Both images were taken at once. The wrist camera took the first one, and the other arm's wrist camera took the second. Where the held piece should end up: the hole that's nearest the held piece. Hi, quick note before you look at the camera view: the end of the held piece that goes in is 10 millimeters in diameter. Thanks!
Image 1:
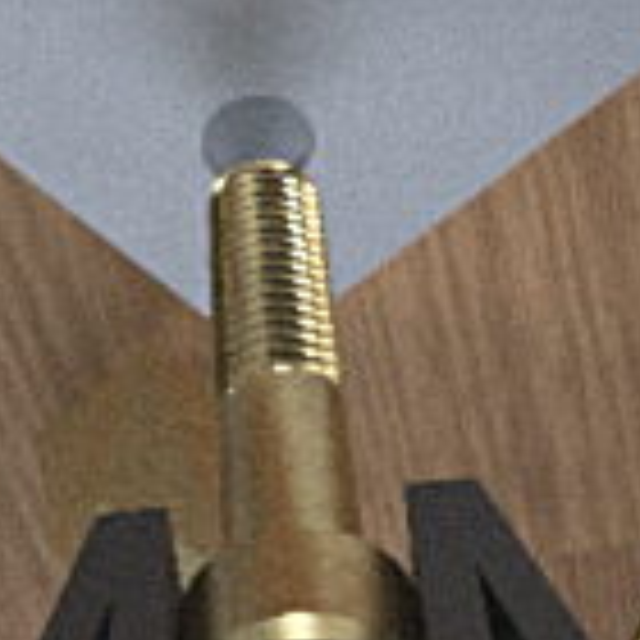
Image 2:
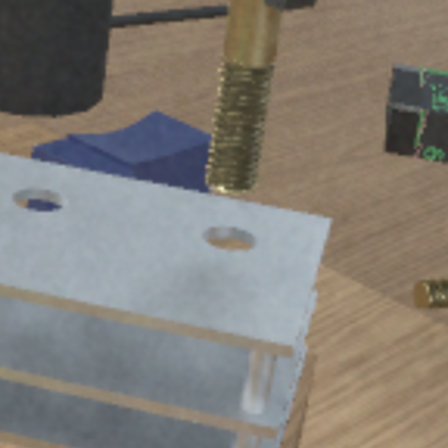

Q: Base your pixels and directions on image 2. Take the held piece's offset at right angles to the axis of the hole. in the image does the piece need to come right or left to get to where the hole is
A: right

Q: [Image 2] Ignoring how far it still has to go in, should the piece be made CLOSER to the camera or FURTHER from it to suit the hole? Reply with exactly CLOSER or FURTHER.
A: FURTHER

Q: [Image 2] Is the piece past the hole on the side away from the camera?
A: No

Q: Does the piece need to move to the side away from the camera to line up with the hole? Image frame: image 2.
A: Yes
